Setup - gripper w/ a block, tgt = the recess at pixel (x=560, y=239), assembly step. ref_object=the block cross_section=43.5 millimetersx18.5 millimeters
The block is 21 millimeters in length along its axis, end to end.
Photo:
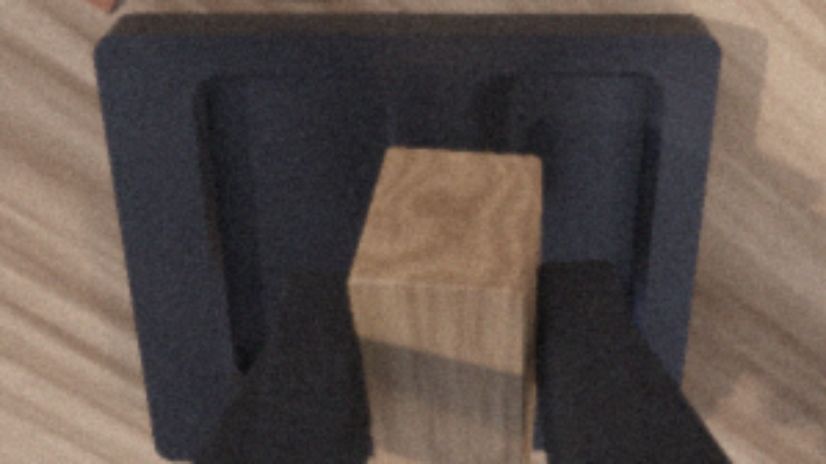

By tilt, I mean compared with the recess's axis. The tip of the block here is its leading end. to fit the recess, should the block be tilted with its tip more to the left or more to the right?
left
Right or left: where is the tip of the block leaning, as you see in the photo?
right
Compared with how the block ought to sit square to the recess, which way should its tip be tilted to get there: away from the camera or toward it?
Away from the camera
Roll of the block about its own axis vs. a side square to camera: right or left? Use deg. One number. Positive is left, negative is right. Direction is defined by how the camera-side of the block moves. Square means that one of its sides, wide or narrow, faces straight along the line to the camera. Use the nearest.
8
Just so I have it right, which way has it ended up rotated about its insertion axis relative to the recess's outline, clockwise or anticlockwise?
Anticlockwise
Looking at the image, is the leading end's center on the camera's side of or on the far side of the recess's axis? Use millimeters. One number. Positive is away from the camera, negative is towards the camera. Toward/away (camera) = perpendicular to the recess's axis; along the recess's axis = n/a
-1.5
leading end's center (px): (469, 274)
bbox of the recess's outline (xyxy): [475, 81, 657, 378]
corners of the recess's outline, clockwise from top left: (479, 81), (657, 81), (629, 374), (475, 378)
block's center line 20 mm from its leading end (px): (446, 405)
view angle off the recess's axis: 34 degrees
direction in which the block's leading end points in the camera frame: [0.10, -0.61, 0.78]
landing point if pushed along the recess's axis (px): (467, 242)
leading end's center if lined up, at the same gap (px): (566, 270)
